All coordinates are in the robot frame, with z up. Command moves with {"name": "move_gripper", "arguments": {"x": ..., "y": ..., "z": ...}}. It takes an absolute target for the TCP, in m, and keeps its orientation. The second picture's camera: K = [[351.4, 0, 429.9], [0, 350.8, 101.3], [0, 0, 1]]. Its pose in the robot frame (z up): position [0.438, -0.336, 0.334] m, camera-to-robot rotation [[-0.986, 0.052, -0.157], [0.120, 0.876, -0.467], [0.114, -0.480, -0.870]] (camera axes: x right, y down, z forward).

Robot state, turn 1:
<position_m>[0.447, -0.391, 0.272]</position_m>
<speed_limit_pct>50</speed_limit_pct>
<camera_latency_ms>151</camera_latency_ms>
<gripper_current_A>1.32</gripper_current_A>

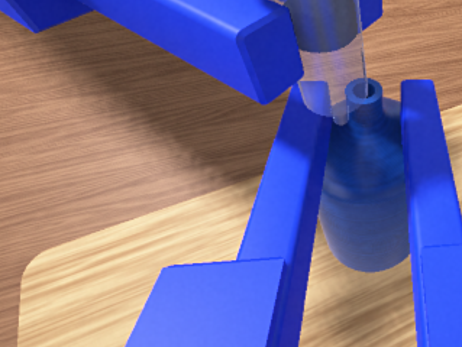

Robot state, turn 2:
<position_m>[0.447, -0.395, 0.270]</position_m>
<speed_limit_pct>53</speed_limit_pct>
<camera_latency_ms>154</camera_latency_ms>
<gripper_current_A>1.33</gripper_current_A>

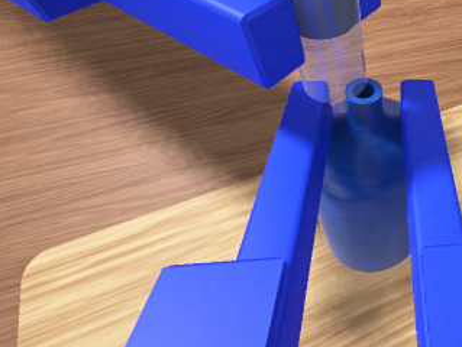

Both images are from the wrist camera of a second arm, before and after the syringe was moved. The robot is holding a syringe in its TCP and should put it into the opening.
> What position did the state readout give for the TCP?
[0.447, -0.395, 0.270]

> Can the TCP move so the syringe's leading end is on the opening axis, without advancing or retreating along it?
{"name": "move_gripper", "arguments": {"x": 0.440, "y": -0.405, "z": 0.267}}

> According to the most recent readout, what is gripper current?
1.33 A

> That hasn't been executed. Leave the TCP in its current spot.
{"name": "move_gripper", "arguments": {"x": 0.447, "y": -0.395, "z": 0.270}}
